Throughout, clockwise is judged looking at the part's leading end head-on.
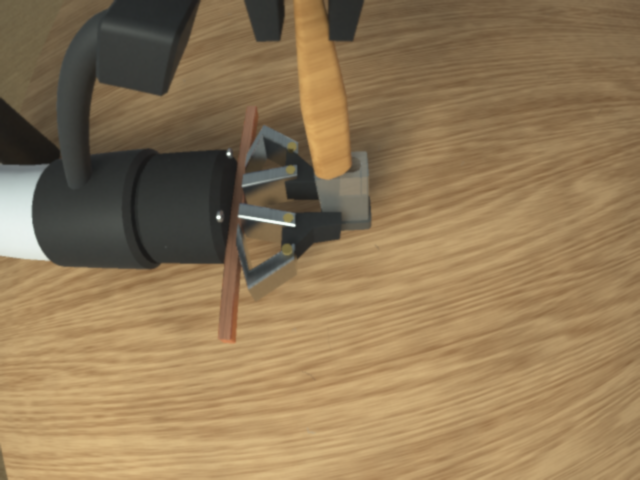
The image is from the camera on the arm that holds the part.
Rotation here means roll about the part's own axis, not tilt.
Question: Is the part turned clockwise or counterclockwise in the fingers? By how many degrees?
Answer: 21.2 deg clockwise
